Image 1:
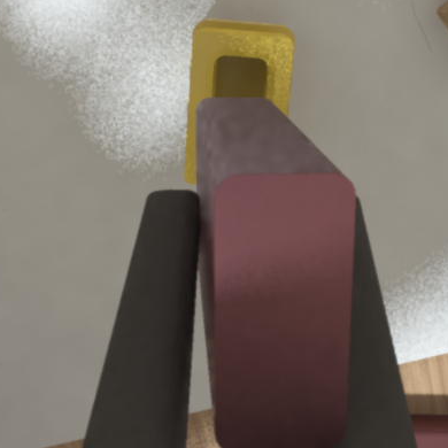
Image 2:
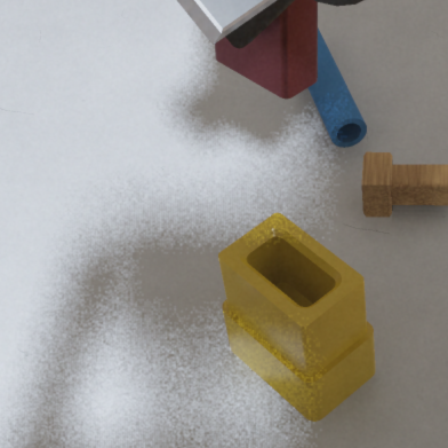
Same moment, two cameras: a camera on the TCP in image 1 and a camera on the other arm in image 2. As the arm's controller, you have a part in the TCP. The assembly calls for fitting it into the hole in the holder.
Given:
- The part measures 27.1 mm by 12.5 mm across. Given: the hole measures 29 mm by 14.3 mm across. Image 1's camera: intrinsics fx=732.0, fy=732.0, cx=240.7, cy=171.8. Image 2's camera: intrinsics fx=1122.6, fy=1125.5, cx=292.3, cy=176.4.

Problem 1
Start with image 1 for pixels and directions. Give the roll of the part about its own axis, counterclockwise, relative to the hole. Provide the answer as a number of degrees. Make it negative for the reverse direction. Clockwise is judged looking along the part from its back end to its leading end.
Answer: +4
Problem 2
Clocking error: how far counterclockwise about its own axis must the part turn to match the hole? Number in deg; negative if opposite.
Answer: -4
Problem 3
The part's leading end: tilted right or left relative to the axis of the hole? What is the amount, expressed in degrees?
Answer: 6 degrees left
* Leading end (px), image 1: (235, 182)
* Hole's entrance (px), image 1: (237, 112)
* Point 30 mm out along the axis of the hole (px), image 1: (235, 132)
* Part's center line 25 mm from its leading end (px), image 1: (252, 230)
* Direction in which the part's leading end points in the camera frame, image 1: [-0.09, -0.23, 0.97]
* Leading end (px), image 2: (265, 68)
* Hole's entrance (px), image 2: (289, 266)
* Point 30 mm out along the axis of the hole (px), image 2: (281, 198)
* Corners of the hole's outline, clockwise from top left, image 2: (241, 254), (276, 229), (339, 279), (304, 306)
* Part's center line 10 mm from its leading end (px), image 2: (264, 36)
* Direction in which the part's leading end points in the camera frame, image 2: [0.01, 0.76, 0.65]
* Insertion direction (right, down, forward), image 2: [0.08, 0.70, 0.71]
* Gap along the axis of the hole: 77.3 mm
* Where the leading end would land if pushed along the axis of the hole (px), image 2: (291, 264)
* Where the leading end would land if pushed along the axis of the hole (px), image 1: (241, 111)
